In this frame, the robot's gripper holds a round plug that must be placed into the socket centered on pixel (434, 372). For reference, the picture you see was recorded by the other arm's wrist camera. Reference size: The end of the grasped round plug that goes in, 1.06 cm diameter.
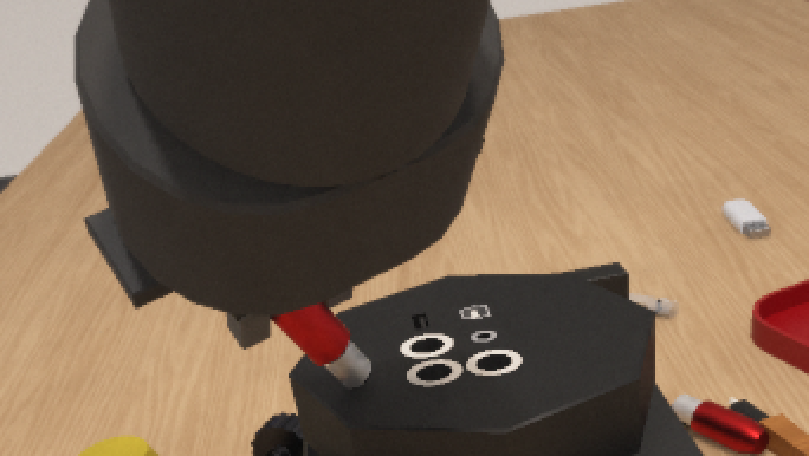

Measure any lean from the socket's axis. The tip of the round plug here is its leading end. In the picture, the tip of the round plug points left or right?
right
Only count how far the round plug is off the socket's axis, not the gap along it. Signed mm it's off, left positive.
21.9 mm
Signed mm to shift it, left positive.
-21.9 mm
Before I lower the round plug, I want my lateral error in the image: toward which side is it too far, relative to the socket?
The left.
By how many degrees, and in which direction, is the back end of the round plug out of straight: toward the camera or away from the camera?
11°, toward the camera
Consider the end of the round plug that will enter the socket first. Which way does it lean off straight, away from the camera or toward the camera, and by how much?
Away from the camera, 11°
